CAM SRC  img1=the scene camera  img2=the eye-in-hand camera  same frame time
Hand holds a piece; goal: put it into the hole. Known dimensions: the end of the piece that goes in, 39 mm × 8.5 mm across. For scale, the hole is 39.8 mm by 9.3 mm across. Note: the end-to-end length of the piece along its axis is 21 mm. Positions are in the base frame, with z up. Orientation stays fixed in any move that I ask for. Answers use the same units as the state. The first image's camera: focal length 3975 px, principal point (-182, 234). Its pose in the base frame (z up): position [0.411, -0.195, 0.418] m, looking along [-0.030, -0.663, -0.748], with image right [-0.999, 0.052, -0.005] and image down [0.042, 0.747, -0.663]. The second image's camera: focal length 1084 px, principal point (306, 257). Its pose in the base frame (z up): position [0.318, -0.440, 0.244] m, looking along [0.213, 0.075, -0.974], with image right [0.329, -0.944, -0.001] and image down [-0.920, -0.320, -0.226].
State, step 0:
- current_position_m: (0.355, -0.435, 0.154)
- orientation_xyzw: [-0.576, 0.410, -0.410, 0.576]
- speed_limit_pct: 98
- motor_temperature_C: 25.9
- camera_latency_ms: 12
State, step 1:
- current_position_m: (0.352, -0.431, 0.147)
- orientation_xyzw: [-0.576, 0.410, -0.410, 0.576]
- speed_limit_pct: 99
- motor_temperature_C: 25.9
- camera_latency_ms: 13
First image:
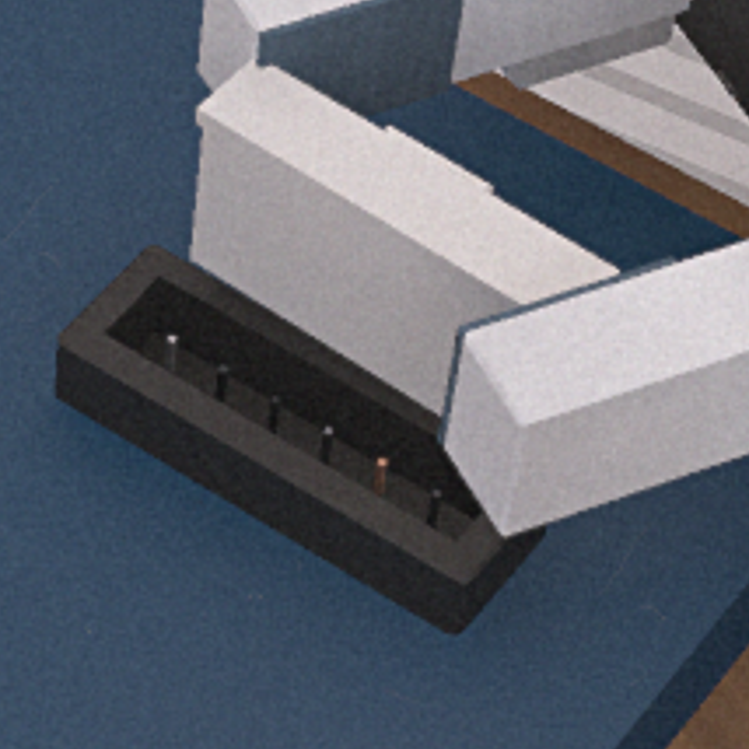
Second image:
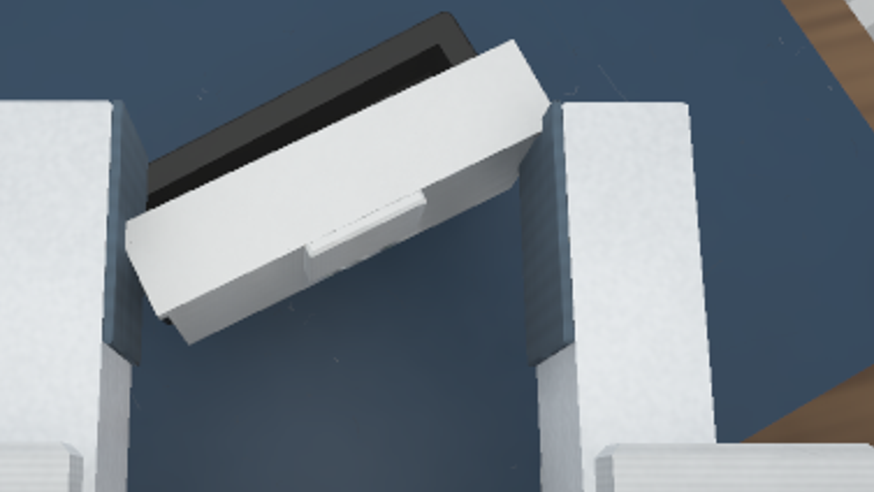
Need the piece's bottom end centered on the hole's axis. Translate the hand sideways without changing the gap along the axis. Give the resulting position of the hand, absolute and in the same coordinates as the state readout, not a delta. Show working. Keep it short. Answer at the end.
Now at (0.352, -0.431, 0.147)
Move by (0.008, 0.006, 0.000)
x: 0.352 + 0.008 = 0.360
y: -0.431 + 0.006 = -0.425
z: 0.147 + 0.000 = 0.147
Answer: (0.360, -0.425, 0.147)
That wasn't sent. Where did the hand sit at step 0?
(0.355, -0.435, 0.154)
